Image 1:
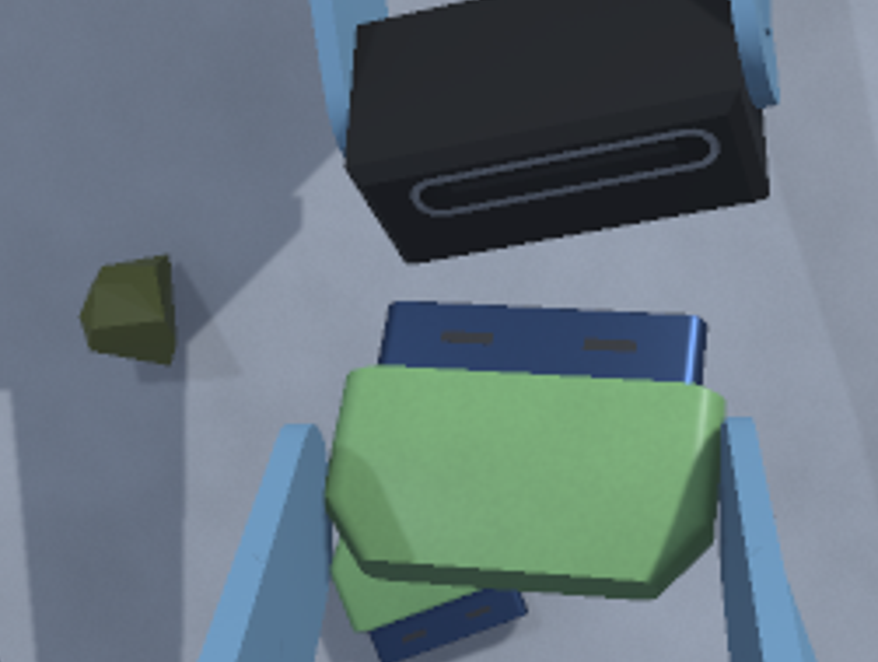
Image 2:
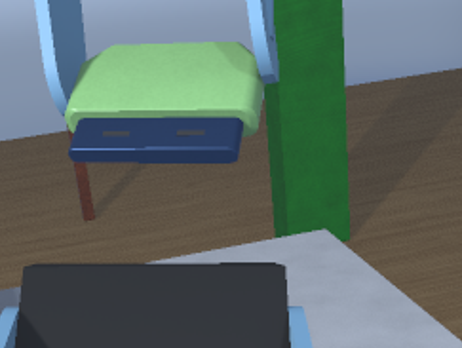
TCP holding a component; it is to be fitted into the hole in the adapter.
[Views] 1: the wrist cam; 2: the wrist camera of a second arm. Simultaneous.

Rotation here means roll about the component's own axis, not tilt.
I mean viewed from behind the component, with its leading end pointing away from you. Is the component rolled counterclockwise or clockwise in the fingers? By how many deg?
counterclockwise, 6 degrees
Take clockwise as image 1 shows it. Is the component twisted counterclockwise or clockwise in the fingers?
counterclockwise
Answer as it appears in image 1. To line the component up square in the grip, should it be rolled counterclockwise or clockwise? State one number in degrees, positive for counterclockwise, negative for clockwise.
-6
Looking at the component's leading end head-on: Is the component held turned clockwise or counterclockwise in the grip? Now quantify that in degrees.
clockwise, 6 degrees
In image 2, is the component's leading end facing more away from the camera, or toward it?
toward
